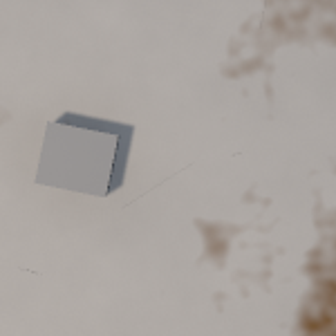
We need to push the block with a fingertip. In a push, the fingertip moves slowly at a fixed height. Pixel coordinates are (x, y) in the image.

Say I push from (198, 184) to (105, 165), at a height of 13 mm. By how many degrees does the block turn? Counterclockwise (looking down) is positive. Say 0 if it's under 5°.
0
